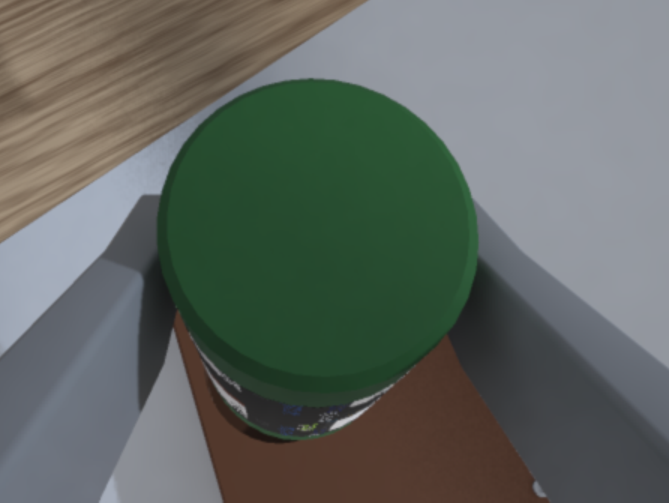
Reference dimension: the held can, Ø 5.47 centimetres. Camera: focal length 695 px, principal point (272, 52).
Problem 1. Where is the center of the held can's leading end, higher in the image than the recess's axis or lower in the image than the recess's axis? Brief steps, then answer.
Leading end at (296, 335), recess at (278, 357)
Gap along the axis ≈ 67.5 mm
Pushed straight in, it lands at (289, 369)
Its miss has a component of 12.1 px toward the bottom of the picture
Scale that way ≈ 2.85 px/mm
Offset = 12.1 / 2.85 = 4.2 mm
Final answer: Lower
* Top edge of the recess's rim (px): (278, 280)
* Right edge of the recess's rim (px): (353, 357)
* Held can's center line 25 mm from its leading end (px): (299, 316)
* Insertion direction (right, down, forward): [-0.01, 0.53, 0.84]
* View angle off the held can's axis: 11°
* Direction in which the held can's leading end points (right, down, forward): [0.00, 0.54, 0.84]
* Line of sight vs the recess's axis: 9°
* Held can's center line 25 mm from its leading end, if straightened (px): (300, 317)
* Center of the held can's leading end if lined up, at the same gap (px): (282, 320)
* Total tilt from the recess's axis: 0°
